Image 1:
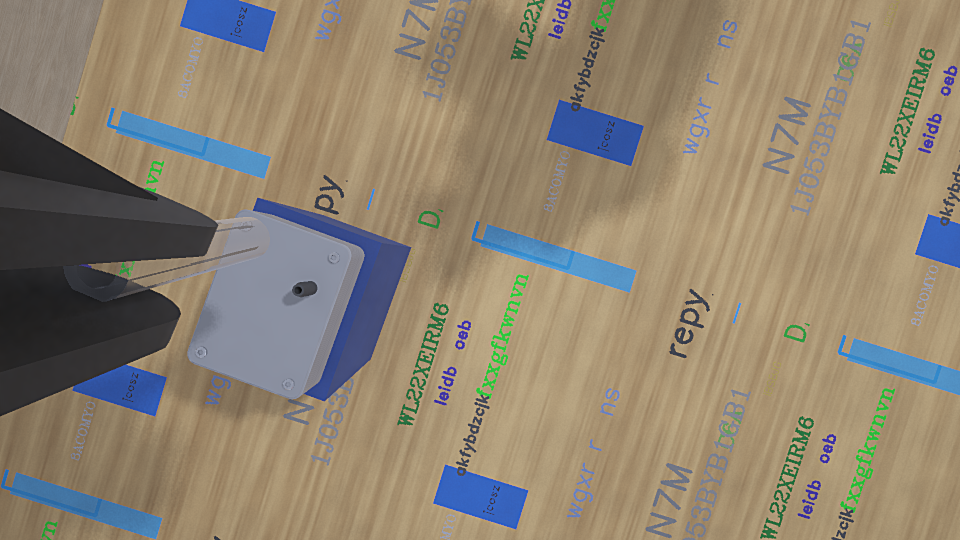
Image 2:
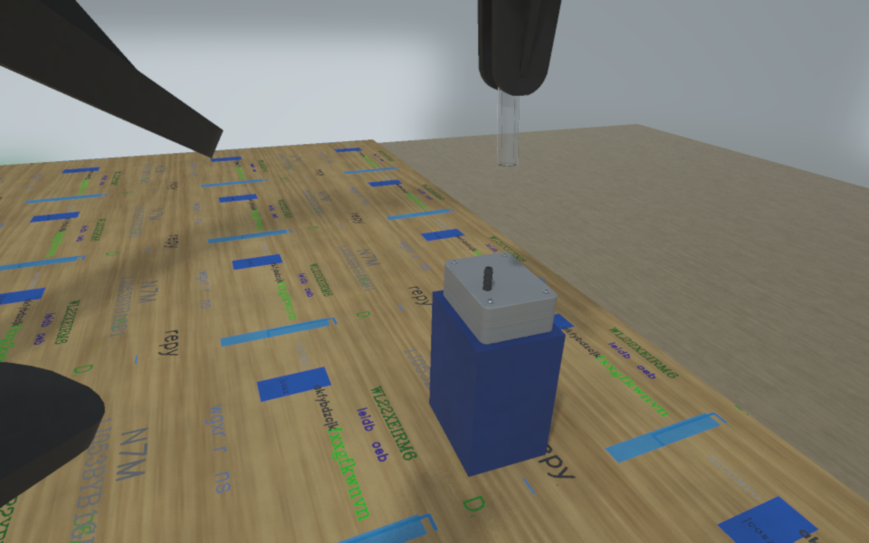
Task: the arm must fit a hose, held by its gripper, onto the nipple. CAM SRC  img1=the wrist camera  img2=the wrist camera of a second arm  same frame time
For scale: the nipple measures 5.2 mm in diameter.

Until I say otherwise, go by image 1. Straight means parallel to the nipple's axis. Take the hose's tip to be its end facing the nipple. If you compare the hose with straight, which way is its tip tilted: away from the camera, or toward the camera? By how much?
Toward the camera, 2 degrees
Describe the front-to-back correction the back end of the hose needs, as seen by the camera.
Leaning toward the camera
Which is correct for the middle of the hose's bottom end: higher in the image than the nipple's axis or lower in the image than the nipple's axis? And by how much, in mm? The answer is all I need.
Higher, 14.8 mm
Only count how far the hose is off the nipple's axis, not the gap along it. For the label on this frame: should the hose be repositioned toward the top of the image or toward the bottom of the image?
Bottom
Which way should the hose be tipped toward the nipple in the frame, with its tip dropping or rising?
dropping
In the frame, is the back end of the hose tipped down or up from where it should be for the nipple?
down
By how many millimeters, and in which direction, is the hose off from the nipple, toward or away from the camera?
11.2 mm toward the camera
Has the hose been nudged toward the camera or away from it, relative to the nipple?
Toward it
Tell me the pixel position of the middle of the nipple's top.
[298, 290]
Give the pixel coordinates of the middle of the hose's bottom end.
[249, 237]
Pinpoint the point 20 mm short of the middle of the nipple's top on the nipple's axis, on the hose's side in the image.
[275, 294]
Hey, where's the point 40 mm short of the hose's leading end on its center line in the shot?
[126, 262]
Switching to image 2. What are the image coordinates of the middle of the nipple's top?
[488, 267]
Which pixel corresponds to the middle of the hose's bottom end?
[507, 164]
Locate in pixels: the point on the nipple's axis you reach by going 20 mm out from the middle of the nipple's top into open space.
[491, 233]
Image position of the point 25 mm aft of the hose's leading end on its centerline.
[508, 107]
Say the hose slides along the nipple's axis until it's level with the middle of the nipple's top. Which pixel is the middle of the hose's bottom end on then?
[496, 284]
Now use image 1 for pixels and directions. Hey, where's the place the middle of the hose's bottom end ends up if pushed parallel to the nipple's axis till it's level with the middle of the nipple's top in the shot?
[328, 244]
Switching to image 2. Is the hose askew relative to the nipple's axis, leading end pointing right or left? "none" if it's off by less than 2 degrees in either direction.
Right
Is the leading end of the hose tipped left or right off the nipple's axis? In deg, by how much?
Right, 4 degrees
